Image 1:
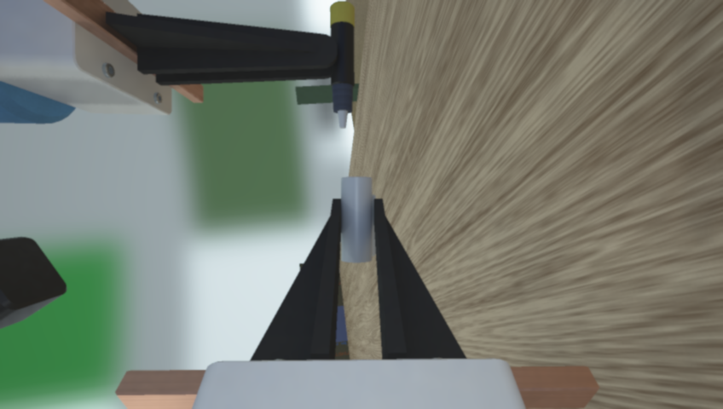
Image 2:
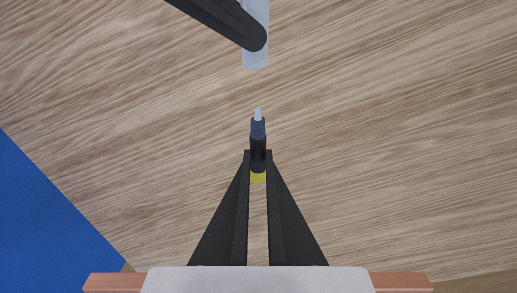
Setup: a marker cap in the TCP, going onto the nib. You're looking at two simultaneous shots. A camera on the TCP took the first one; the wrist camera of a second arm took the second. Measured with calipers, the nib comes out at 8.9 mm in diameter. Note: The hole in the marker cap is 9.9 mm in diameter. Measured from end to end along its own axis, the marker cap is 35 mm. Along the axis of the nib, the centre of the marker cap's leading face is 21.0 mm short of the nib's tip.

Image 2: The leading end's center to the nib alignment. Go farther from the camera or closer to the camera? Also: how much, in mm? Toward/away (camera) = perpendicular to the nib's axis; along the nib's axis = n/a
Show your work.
Image 2: leading end at (255, 65), nib at (257, 107)
Image 1: leading end at (356, 177), nib at (342, 128)
Let g be the gap along the axis, d the offset away from image 2's camera, and s the offset to the right in image 2
s ≈ -1.4 mm
In image 2 it looks 21.5 mm out along the axis: 0.91 g + 0.4 d = 21.5
In image 1 it looks 5.6 mm across the axis (right is positive): 1.0 d - 0.01 s = 5.6
Solving: g = 21.2 mm, d = 5.6 mm
Final answer: closer, 5.6 mm
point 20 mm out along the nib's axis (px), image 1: (343, 175)
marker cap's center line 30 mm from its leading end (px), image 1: (356, 249)
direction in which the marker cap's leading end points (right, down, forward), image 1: [0.00, -1.00, -0.02]
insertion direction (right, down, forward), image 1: [-0.01, -1.00, -0.02]
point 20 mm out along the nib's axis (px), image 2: (257, 70)
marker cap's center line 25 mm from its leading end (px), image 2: (254, 10)
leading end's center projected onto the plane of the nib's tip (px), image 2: (255, 103)
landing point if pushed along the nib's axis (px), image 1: (356, 127)
